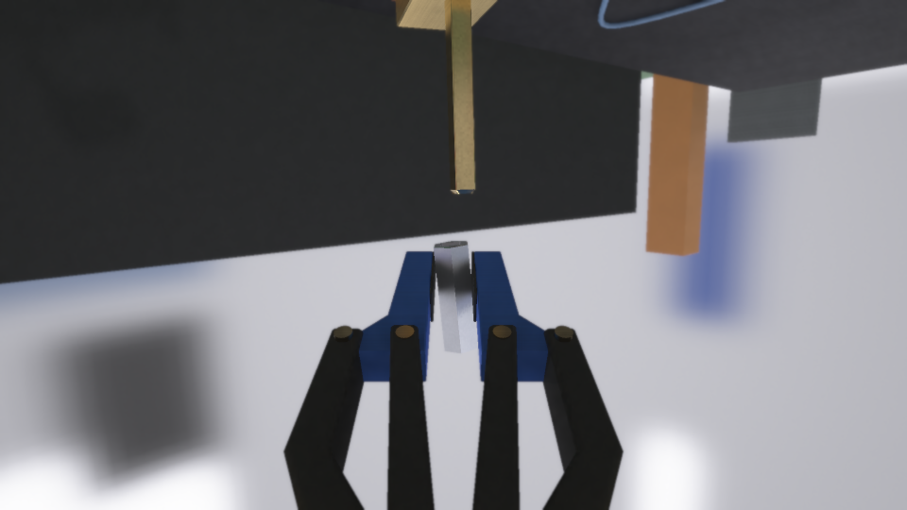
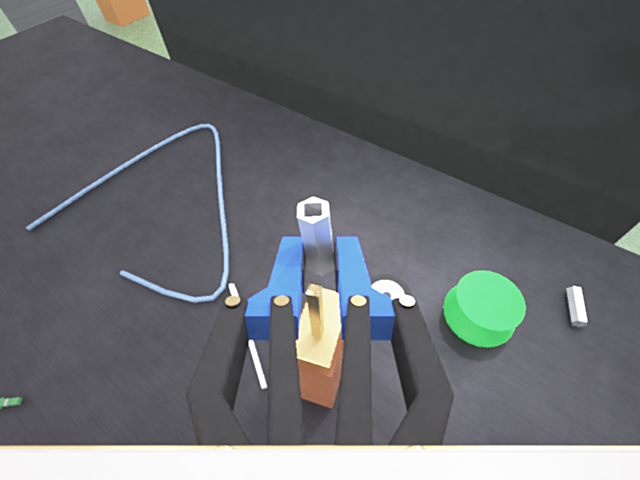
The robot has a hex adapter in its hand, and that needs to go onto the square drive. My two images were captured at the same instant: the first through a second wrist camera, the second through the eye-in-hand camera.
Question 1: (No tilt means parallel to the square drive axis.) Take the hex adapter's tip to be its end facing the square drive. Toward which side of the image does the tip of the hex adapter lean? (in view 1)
Left
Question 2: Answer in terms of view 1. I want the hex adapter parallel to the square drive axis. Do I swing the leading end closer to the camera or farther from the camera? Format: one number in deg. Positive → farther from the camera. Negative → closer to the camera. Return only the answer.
1
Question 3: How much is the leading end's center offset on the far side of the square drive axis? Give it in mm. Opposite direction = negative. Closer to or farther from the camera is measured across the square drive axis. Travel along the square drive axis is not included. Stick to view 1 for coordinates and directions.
3
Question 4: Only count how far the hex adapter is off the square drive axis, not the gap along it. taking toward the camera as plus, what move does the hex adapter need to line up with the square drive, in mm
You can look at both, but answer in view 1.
+3 mm
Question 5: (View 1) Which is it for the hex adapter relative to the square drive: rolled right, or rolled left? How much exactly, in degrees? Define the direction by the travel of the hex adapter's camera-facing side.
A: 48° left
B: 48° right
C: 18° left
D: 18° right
C
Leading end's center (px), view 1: [450, 243]
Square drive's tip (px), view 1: [462, 193]
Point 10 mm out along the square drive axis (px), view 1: [463, 225]
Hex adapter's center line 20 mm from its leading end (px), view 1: [456, 302]
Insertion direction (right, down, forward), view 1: [-0.03, -0.99, -0.16]
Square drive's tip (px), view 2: [313, 288]
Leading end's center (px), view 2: [322, 264]
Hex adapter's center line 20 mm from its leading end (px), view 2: [317, 236]
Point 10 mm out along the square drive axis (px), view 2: [312, 277]
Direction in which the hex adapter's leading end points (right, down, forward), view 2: [0.10, 0.60, 0.79]
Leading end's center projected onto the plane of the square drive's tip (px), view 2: [322, 282]
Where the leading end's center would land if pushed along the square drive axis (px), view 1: [449, 193]
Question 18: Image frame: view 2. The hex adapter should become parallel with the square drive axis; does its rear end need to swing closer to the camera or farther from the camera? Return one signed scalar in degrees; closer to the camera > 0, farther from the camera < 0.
2
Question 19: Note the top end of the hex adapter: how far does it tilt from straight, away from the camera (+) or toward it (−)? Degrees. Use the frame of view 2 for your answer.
2°
